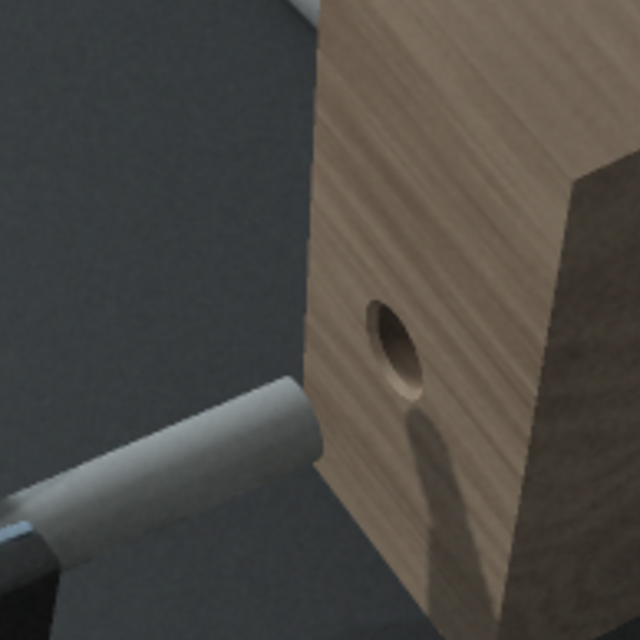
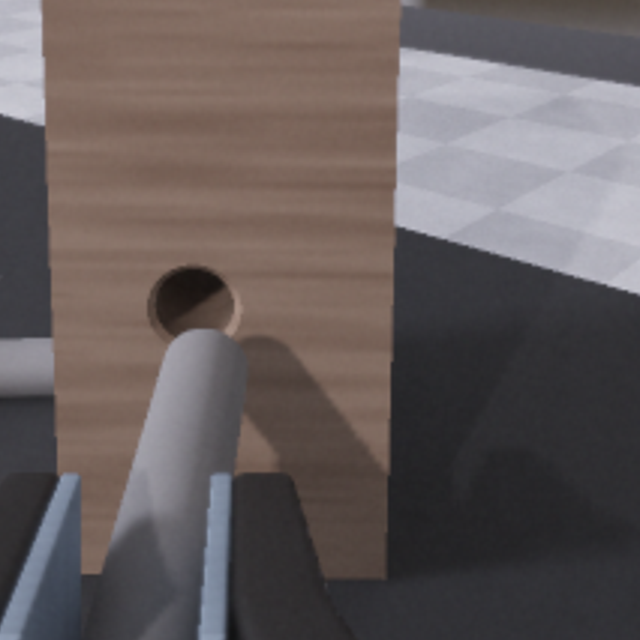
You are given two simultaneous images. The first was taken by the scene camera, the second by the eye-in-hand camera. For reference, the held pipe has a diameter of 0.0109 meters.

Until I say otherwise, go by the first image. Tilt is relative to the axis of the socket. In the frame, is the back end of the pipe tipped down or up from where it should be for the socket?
up
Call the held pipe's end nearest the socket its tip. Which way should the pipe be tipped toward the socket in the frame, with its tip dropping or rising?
rising
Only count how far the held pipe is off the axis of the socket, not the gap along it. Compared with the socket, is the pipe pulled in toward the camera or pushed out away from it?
Pulled in
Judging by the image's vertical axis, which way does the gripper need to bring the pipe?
Up
